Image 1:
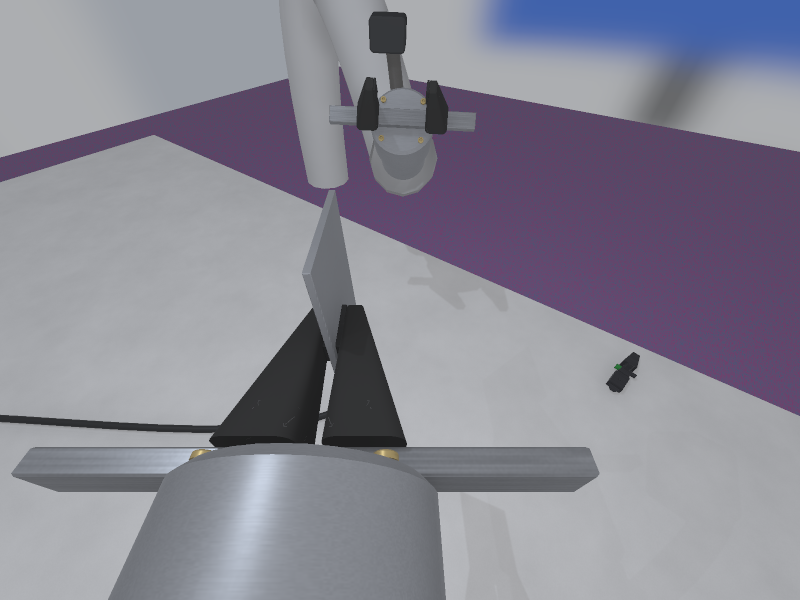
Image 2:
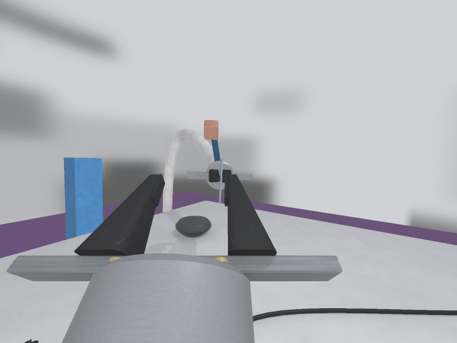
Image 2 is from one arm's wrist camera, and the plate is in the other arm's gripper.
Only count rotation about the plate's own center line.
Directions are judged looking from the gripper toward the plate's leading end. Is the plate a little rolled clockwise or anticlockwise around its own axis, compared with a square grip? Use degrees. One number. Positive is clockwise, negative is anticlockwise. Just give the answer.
-2
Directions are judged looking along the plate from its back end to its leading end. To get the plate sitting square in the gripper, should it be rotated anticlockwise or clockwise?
Clockwise
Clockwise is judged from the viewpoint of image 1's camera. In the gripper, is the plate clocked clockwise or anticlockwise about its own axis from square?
Anticlockwise
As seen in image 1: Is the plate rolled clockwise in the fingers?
No
